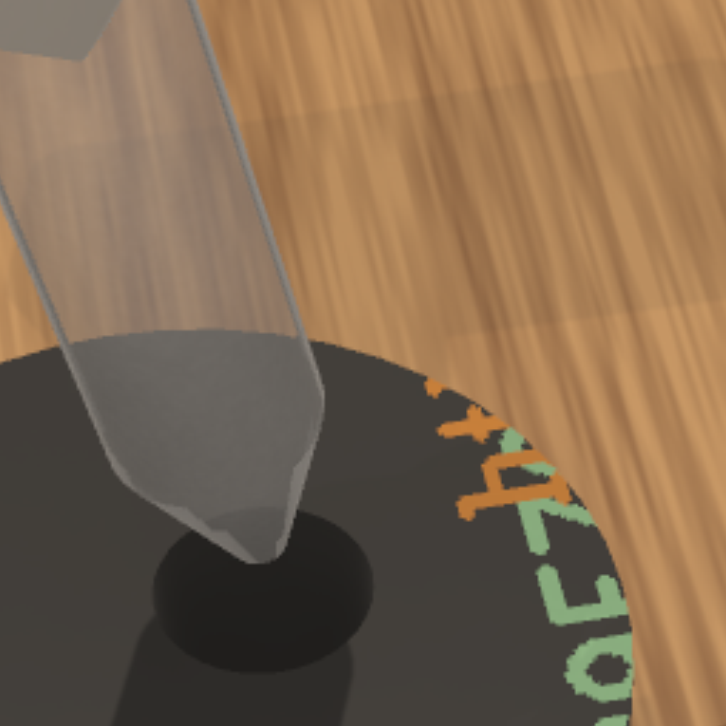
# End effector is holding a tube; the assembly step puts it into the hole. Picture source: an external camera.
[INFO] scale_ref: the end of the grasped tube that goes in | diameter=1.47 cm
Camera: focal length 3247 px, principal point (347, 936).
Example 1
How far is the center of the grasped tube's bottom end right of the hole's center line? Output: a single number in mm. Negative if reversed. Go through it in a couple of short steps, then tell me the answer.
Tip at (260, 542), hole at (262, 588)
Gap along the axis ≈ 2.7 mm
Pushed straight in, it lands at (263, 569)
Its miss has a component of 2.1 px right
Scale that way ≈ 14.62 px/mm
Offset = 2.1 / 14.62 = 0.1 mm
Final answer: +0.1
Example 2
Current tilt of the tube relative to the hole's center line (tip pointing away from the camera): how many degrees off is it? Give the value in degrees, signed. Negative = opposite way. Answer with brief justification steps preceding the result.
If it were straight, the tube would be seen about 43° from end-on
It's seen about 40° from end-on
Its upper end leans 43 - 40 = 3° towards the camera, so its tip points away from the camera
Final answer: +3
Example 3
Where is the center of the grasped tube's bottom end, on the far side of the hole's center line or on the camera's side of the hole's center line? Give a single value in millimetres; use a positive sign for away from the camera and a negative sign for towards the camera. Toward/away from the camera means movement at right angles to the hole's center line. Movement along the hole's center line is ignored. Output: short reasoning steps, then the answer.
Tip at (260, 542), hole at (262, 588)
Gap along the axis ≈ 2.7 mm
Pushed straight in, it lands at (263, 569)
Its miss has a component of 19.5 px away from the camera
Scale that way ≈ 10.91 px/mm
Offset = 19.5 / 10.91 = 1.8 mm
Final answer: +1.8
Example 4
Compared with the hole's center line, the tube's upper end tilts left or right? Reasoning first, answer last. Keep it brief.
Tip at (260, 542)
30 mm back along its center line: (146, 238)
If it were straight, that would be at (230, 204)
The difference has a component of 86.0 px left
At about 16.59 px/mm, that's 86.0 / 16.59 = 5.2 mm
Its upper end leans asin(5.2 / 30) = 10° that way, so its tip points right
Final answer: left
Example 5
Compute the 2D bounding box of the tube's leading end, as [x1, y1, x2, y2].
[234, 521, 287, 564]
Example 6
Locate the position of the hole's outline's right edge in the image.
(373, 578)
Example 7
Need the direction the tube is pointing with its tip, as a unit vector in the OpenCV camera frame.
[0.21, 0.51, 0.84]
